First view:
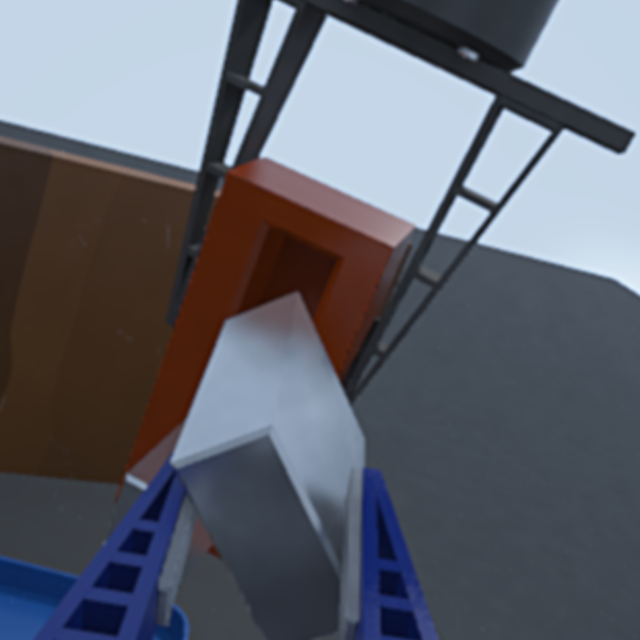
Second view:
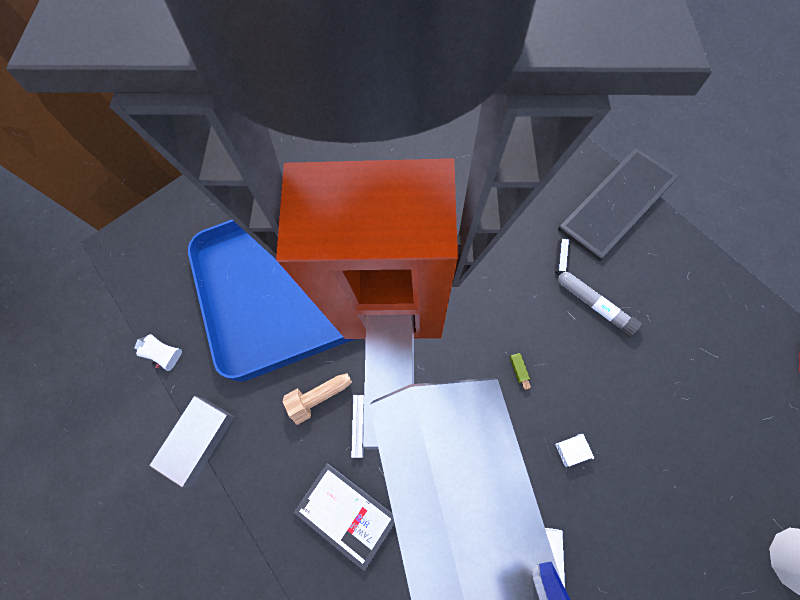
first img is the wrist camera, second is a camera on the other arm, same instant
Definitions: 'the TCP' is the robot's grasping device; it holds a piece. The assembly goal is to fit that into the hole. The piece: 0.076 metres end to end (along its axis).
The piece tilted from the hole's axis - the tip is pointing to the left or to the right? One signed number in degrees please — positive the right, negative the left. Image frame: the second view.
-14

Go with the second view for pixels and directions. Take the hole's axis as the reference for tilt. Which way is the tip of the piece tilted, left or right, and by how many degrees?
Left, 14 degrees

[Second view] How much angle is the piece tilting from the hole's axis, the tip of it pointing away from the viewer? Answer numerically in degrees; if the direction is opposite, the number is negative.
5

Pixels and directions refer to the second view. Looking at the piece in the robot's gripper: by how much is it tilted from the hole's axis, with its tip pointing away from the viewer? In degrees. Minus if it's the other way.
5

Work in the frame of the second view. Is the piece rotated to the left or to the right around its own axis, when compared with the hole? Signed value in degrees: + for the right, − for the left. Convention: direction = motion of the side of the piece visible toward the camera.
-45

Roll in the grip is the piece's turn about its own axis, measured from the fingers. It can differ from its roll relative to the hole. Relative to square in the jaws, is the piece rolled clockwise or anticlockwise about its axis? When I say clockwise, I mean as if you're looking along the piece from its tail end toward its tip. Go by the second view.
anticlockwise

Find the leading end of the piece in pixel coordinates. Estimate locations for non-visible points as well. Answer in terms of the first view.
[296, 378]

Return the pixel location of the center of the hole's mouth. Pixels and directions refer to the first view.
[273, 313]

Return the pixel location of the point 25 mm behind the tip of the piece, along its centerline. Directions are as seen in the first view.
[290, 421]

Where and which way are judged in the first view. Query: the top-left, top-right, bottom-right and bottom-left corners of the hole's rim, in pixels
[266, 228], [335, 261], [280, 394], [216, 362]

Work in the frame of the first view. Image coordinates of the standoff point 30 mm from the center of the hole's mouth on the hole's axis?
[234, 346]

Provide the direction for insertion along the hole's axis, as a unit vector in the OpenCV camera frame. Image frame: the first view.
[0.33, -0.31, 0.89]

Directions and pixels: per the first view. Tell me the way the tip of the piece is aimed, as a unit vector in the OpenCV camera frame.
[0.08, -0.35, 0.93]

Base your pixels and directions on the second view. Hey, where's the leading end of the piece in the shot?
[436, 388]

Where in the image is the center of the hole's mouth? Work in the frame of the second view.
[381, 292]

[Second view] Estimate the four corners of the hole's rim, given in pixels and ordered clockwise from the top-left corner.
[339, 272], [410, 271], [413, 308], [359, 309]

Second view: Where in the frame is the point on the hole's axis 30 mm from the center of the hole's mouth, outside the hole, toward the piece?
[380, 382]

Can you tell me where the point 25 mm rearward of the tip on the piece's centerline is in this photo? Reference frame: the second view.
[458, 470]

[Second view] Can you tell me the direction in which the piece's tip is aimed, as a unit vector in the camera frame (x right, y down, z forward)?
[-0.24, -0.91, 0.34]

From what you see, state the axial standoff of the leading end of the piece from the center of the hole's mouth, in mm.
31.9

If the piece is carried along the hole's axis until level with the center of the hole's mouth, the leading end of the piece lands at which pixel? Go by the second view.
[434, 291]

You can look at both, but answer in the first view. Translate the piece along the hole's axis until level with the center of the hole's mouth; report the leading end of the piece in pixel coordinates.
[331, 339]

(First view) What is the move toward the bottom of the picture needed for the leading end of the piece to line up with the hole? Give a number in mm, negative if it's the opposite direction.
-5.7

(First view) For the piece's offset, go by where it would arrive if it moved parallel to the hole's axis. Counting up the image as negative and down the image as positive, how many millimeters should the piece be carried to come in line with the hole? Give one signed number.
-5.7 mm

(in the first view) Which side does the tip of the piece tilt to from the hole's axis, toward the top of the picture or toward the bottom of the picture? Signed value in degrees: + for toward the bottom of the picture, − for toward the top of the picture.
-1
